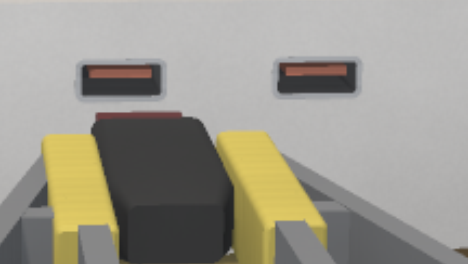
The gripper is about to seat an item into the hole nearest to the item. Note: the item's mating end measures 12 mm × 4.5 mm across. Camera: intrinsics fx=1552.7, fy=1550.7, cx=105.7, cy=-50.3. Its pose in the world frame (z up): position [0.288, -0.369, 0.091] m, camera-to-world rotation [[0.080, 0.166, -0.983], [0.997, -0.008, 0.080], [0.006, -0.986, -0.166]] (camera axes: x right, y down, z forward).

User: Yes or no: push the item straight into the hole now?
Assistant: Yes. It's lined up and straight, so slide it straight in.
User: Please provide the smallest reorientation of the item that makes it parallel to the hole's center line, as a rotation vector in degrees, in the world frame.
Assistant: [0, 0, 0]
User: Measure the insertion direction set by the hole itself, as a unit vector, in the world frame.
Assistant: [-1.00, 0.00, 0.00]
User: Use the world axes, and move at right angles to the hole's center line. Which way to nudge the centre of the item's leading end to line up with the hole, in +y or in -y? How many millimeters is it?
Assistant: 0.0 mm
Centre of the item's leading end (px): (138, 126)
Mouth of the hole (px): (121, 80)
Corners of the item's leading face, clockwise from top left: (95, 112), (181, 110), (180, 141), (95, 143)
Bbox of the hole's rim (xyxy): [80, 64, 161, 96]
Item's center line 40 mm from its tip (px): (172, 225)
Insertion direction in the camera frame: [-0.08, -0.17, 0.98]
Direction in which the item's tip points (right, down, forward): [-0.08, -0.17, 0.98]
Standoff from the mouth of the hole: 26.2 mm
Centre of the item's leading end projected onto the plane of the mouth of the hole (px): (121, 80)
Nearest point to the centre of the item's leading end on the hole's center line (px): (138, 126)
